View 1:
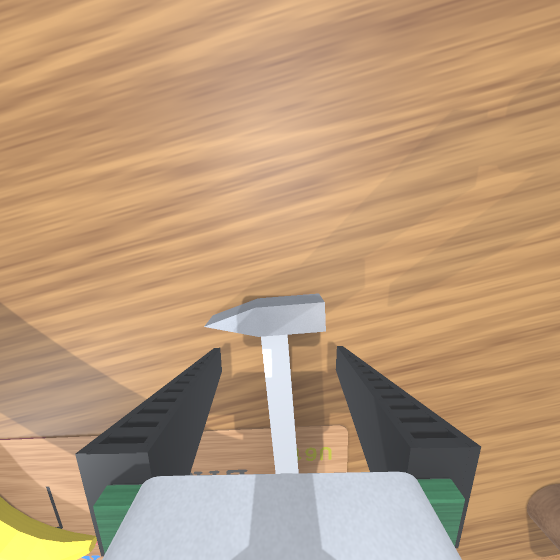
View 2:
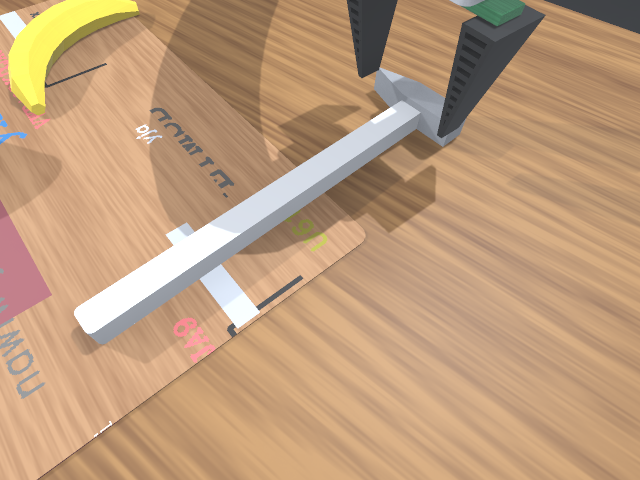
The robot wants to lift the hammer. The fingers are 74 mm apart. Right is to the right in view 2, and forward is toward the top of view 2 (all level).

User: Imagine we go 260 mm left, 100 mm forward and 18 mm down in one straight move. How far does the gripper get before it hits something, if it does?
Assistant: About 246 mm
